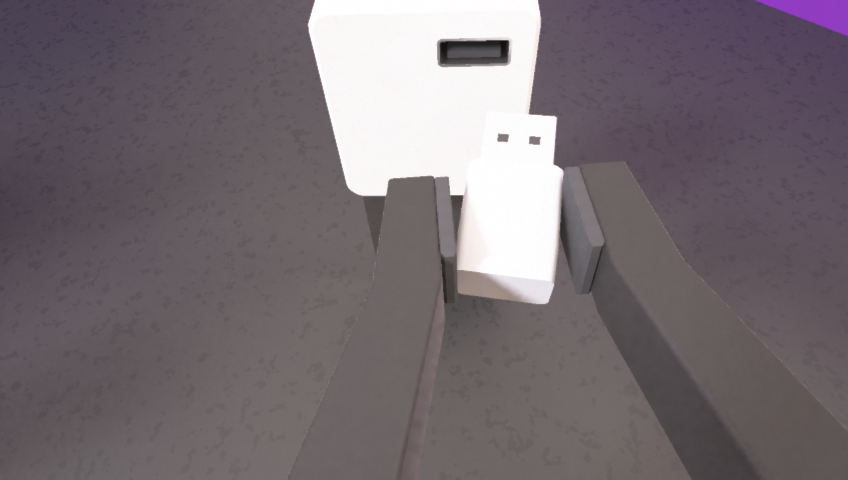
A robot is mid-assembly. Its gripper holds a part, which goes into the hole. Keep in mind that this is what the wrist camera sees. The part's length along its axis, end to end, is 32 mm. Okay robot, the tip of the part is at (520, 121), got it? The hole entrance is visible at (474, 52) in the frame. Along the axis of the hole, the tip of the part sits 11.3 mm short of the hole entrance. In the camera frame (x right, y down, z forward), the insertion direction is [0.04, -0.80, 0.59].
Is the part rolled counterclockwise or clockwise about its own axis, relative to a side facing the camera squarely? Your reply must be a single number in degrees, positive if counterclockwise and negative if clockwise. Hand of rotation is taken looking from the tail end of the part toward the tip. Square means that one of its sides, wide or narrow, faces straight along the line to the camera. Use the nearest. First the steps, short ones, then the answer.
Across its tip, its midline runs from (486, 119) to (555, 124)
Square to the camera, that would run from (486, 119) to (555, 124)
So it's rolled about 0°
=> 0
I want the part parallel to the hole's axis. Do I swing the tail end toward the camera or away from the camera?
toward
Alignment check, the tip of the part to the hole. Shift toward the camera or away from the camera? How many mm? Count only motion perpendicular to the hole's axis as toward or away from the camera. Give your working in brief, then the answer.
Tip at (520, 121), hole at (474, 52)
Gap along the axis ≈ 11.3 mm
Pushed straight in, it lands at (516, 81)
Its miss has a component of 34.0 px away from the camera
Scale that way ≈ 4.59 px/mm
Offset = 34.0 / 4.59 = 7.4 mm
=> toward, 7.4 mm
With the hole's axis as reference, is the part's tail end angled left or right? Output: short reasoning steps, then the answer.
Tip at (520, 121)
30 mm back along its center line: (503, 275)
If it were straight, that would be at (535, 262)
The difference has a component of 33.0 px left
At about 6.89 px/mm, that's 33.0 / 6.89 = 4.8 mm
Its tail end leans asin(4.8 / 30) = 9° that way, so its tip points right
=> left
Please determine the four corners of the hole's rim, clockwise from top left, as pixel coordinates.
(439, 41), (509, 39), (507, 63), (440, 64)
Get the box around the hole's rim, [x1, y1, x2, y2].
[439, 39, 509, 64]
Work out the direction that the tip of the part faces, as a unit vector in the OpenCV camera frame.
[0.17, -0.88, 0.45]
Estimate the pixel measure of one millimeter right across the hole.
5.6
